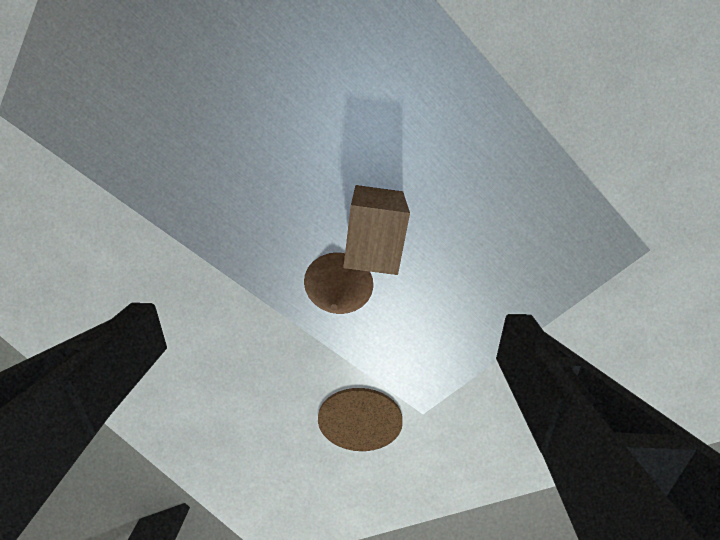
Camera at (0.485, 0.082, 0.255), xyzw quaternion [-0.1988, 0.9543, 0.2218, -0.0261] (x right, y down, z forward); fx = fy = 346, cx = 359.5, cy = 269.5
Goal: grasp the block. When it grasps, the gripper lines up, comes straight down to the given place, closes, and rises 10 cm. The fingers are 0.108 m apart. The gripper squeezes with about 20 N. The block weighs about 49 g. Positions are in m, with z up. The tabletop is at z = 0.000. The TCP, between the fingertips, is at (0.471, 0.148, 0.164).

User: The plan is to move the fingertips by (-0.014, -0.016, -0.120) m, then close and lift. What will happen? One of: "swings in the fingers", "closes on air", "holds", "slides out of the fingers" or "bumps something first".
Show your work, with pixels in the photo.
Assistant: Open fingertips: (294, 203) and (470, 206)
Their height above the table: 0.045 m
Way in: clear.
The fingers overlap it by 0.011 m from their tips.
Width at the pads: 0.036 m
Once gripped, the pads press on it head-on.
Weight: about 49 g
Center of mass: (375, 227), 0.019 m horizontally from the middle of where it's gripped
The pads can hold that.
Answer: holds

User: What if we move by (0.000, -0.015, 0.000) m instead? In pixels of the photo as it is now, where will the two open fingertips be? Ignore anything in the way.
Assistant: (169, 290) and (527, 300)

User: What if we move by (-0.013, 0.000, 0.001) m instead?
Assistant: (200, 342) and (536, 353)

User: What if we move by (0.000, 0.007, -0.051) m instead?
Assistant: (220, 274) and (454, 280)

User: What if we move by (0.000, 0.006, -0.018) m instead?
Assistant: (186, 310) and (474, 319)

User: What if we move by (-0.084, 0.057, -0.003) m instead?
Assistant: (339, 488) and (593, 500)

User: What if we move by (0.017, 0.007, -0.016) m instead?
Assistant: (136, 299) and (431, 308)

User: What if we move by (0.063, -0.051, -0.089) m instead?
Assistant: (149, 86) and (380, 89)
